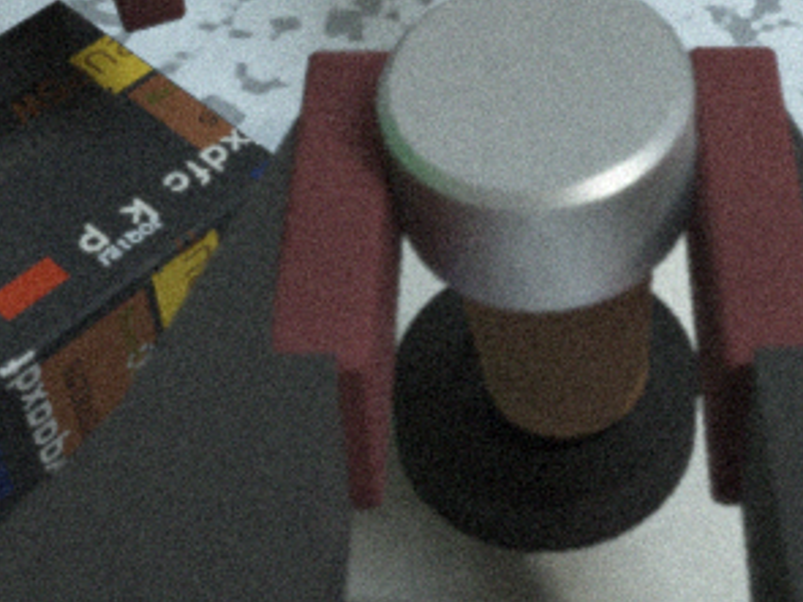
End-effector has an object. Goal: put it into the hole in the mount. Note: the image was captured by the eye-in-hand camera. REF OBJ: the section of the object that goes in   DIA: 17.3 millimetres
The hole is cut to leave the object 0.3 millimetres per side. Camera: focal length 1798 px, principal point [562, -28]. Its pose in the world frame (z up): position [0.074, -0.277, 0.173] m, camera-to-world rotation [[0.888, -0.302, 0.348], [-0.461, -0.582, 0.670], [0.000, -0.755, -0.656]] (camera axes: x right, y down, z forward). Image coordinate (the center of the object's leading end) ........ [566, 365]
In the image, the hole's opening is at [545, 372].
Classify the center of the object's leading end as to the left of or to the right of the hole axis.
right
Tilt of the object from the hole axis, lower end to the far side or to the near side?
far side
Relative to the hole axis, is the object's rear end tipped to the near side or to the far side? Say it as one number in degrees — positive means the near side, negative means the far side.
3
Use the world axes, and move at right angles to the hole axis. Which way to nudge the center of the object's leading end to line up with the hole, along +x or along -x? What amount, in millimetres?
0.6 mm +x
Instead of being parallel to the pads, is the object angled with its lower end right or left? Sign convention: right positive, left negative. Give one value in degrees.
4
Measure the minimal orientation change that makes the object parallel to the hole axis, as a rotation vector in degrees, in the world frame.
[-1, 5, 0]
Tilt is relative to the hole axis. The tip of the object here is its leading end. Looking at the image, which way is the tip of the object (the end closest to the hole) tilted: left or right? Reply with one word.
right
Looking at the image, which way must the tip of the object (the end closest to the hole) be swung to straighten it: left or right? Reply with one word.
left
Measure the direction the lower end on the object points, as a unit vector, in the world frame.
[0.08, 0.02, -1.00]
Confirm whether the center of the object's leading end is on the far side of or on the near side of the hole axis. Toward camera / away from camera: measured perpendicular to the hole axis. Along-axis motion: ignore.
near side
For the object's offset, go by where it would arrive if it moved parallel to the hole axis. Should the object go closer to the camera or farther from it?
Farther
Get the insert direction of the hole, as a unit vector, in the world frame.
[0.00, 0.00, -1.00]
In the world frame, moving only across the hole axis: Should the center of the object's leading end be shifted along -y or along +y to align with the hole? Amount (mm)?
5.4 mm +y
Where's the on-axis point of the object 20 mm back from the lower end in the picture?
[551, 229]
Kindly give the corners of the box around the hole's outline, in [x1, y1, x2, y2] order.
[452, 299, 637, 452]
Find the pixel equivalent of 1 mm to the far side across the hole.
8.6
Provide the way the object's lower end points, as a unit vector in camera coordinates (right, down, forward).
[0.06, 0.71, 0.70]
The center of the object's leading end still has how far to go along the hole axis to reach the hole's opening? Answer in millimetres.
8.0 mm
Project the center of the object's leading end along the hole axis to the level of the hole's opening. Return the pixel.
[566, 417]
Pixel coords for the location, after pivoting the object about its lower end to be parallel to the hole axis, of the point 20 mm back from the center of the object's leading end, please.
[566, 218]
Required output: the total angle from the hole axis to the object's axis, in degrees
5
